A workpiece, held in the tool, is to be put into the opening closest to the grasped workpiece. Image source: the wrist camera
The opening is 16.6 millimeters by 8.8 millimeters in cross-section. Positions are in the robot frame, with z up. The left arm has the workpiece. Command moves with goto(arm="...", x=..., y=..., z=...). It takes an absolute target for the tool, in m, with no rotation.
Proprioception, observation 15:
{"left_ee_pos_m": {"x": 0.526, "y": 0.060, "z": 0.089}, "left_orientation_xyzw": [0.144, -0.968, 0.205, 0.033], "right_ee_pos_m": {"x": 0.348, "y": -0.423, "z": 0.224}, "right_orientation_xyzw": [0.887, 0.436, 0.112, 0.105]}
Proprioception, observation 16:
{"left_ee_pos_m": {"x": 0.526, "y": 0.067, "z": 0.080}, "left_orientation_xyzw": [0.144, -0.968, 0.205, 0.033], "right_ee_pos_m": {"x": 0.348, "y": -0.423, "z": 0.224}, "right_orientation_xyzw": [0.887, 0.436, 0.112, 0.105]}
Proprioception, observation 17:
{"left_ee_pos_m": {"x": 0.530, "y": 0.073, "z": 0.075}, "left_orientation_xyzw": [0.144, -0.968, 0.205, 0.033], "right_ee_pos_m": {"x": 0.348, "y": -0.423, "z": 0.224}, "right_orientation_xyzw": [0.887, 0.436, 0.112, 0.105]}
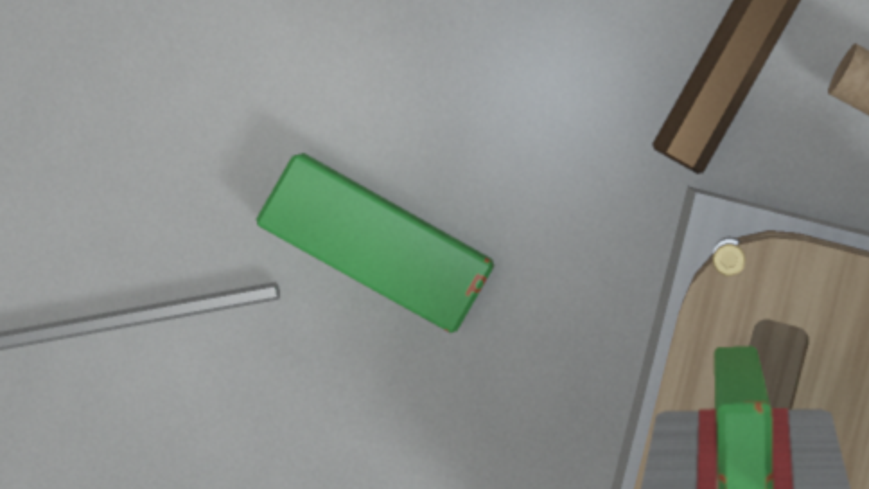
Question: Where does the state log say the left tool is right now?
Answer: {"x": 0.530, "y": 0.073, "z": 0.075}

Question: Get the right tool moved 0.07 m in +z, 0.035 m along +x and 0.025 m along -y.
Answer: goto(arm="right", x=0.383, y=-0.448, z=0.294)

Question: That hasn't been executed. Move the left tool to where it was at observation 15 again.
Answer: goto(arm="left", x=0.526, y=0.060, z=0.089)
